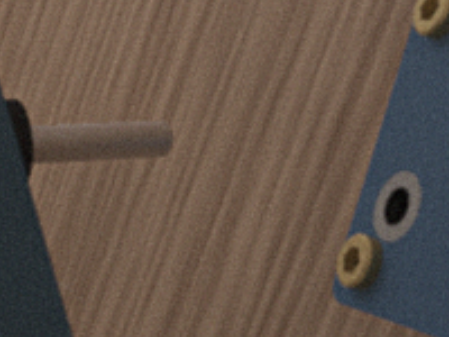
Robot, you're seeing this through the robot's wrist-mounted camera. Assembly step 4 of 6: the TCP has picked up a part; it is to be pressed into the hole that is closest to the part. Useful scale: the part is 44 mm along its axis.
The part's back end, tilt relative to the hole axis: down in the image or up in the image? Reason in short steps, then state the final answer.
Tip at [167, 138]
10 mm back along its center line: [84, 142]
If it were straight, that would be at [85, 114]
The difference has a component of 26.9 px down in the image
At about 9.4 px/mm, that's 26.9 / 9.4 = 2.9 mm
Its back end leans asin(2.9 / 10) = 17° that way, so its tip points up in the image
=> Down
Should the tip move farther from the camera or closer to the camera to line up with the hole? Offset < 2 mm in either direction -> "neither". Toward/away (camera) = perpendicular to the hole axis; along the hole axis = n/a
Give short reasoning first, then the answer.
Tip at [167, 138], hole at [396, 206]
Gap along the axis ≈ 30.6 mm
Pushed straight in, it lands at [400, 206]
Its miss has a component of 3.8 px closer to the camera
Scale that way ≈ 5.05 px/mm
Offset = 3.8 / 5.05 = 0.8 mm
=> neither
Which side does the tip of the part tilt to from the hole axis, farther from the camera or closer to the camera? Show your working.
If it were straight, the part would be seen about 66° from end-on
It's seen about 61° from end-on
Its back end leans 66 - 61 = 5° closer to the camera, so its tip points farther from the camera
=> Farther
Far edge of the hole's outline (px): [385, 203]
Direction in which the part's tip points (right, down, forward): [0.95, -0.08, 0.31]
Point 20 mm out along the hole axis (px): [248, 163]
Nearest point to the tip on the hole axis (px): [164, 139]
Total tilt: 18°
